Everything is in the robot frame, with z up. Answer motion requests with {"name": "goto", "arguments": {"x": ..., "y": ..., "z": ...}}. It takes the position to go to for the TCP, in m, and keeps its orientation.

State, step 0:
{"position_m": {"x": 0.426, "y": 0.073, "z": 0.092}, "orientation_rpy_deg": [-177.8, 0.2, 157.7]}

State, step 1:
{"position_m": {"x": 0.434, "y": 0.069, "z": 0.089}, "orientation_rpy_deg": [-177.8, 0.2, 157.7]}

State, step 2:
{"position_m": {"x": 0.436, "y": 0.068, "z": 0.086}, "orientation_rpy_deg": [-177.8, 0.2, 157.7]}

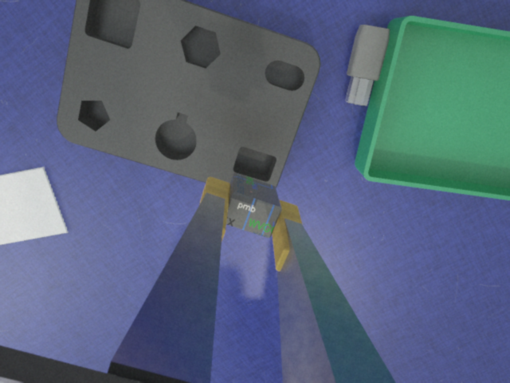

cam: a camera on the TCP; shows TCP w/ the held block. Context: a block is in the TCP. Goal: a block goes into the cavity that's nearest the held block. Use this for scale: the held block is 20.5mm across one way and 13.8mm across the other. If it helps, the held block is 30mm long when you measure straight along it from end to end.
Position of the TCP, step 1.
{"x": 0.434, "y": 0.069, "z": 0.089}

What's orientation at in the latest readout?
[-177.8, 0.2, 157.7]

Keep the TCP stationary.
{"name": "goto", "arguments": {"x": 0.436, "y": 0.068, "z": 0.086}}
